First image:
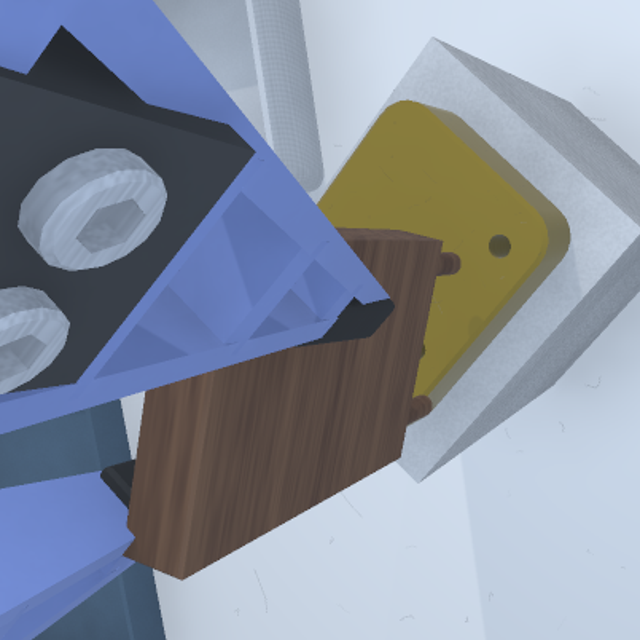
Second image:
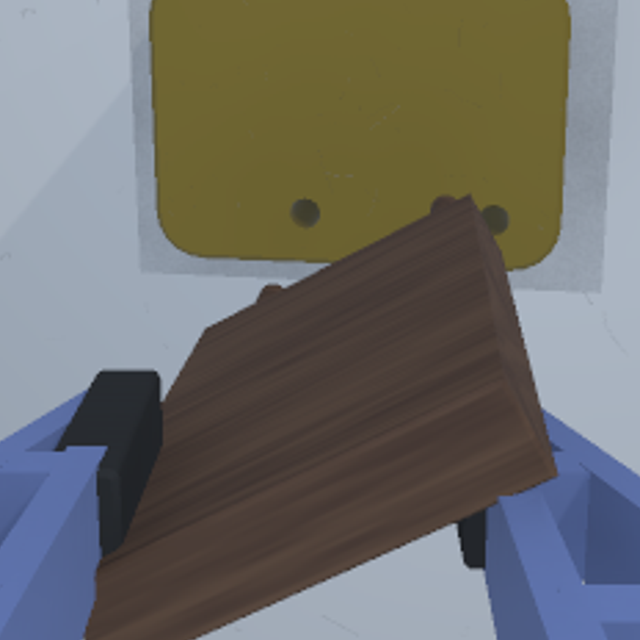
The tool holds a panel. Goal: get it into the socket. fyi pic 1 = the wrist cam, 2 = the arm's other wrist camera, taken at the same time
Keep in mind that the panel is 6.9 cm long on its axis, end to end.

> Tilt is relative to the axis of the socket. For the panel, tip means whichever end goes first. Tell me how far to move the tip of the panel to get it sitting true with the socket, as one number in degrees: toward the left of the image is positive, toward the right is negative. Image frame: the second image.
-2°

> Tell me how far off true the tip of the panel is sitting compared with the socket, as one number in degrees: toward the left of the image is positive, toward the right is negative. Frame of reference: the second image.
2°

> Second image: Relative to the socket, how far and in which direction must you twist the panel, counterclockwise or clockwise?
Twist it 29° clockwise.

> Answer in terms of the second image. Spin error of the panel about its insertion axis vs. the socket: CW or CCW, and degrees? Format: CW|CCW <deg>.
CCW 29

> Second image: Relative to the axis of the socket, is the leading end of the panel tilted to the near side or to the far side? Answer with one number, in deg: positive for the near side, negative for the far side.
-1

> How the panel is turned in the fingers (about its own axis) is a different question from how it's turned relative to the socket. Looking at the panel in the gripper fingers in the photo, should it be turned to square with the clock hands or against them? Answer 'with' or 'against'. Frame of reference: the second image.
with

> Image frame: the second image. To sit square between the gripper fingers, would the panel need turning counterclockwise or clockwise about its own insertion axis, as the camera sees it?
Clockwise

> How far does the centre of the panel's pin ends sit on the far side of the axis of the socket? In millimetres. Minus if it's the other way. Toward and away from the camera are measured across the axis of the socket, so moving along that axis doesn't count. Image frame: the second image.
+4.8

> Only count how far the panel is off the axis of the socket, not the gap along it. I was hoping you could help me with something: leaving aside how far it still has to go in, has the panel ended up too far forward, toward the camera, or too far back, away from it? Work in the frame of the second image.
back
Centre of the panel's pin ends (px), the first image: (437, 335)
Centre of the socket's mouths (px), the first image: (456, 299)
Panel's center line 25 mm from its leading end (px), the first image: (374, 352)
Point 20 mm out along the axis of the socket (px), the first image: (410, 311)
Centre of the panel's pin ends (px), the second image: (358, 252)
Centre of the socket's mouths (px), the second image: (398, 216)
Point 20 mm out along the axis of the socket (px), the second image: (387, 260)
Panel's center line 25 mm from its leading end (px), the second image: (344, 316)
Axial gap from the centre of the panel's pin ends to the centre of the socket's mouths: 7.1 mm
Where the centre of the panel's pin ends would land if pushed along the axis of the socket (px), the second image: (363, 237)
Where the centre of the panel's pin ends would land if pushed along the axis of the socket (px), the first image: (452, 329)
